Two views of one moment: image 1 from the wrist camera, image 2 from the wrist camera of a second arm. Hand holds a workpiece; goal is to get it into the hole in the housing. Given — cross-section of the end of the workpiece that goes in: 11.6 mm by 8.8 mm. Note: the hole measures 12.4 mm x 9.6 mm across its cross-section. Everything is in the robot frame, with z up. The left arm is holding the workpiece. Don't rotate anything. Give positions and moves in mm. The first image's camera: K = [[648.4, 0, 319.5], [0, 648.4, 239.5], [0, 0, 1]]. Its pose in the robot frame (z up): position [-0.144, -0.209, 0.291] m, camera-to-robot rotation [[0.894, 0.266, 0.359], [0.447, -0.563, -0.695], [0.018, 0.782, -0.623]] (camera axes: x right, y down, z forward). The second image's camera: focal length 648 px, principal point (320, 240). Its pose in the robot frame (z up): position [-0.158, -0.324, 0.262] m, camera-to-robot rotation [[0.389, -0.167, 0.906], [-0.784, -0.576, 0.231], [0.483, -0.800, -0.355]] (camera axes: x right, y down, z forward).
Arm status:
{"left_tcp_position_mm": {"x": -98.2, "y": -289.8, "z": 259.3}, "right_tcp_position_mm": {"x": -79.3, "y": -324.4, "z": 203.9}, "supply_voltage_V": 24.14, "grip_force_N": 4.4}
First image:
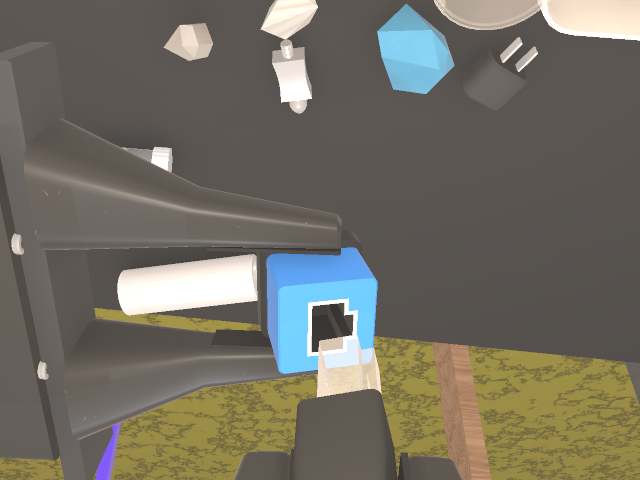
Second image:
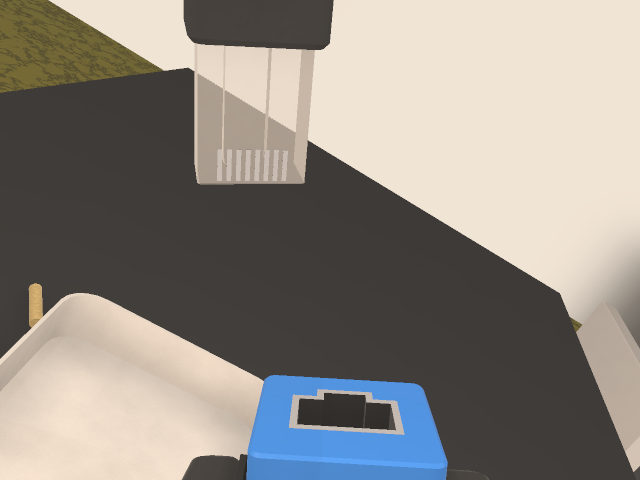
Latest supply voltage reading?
24.14 V

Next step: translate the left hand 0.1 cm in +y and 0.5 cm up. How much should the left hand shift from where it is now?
{"x": 0.0, "y": 1.0, "z": 5.0}

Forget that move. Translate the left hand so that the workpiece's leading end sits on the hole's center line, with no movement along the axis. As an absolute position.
{"x": -88.8, "y": -299.0, "z": 264.2}
